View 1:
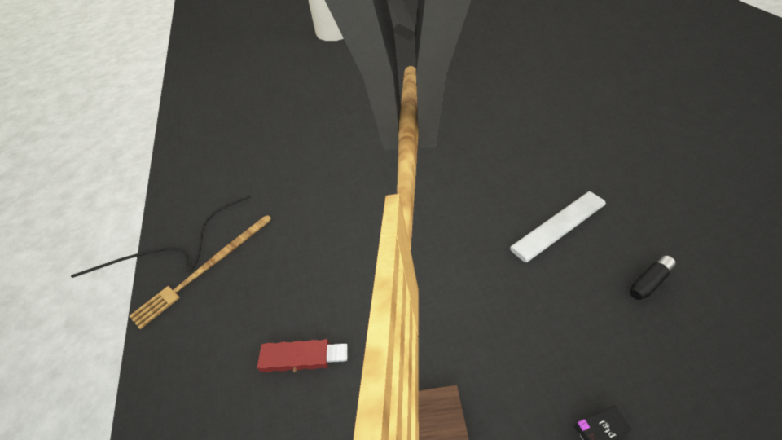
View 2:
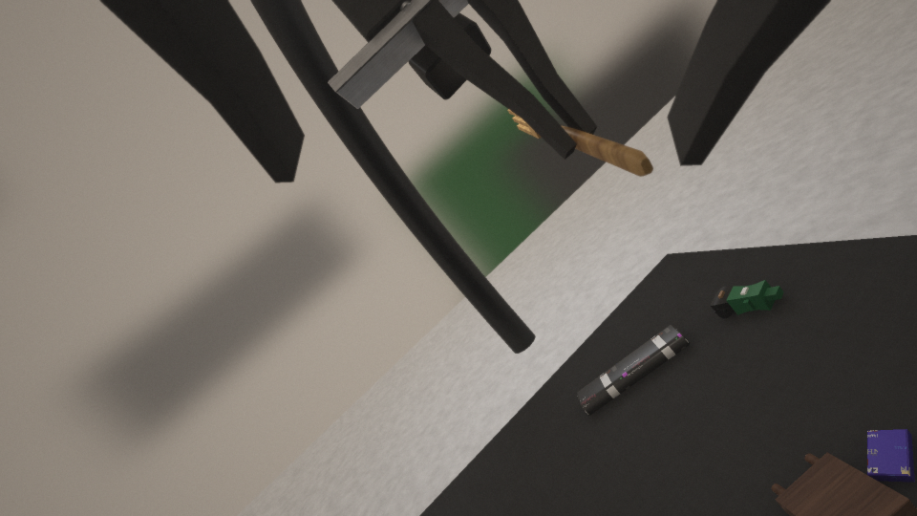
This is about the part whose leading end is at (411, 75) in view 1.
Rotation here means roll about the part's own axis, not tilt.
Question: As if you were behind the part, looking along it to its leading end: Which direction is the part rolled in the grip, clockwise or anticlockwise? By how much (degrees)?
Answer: 6.6° anticlockwise
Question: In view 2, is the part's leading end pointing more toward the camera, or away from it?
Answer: toward
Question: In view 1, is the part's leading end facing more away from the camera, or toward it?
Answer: away
